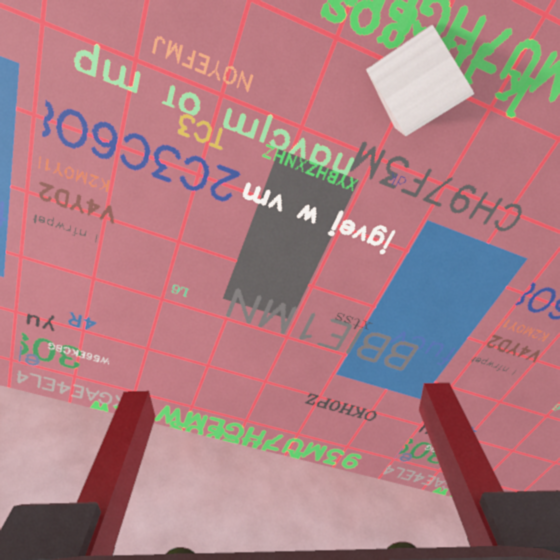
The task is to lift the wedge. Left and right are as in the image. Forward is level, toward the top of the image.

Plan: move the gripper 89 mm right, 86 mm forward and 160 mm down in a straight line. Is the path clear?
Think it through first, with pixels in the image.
Path of the gripper's tip: (286, 399) to (456, 40)
Height above the table: 173 mm to 13 mm
Nothing is in the way.
Answer: Yes
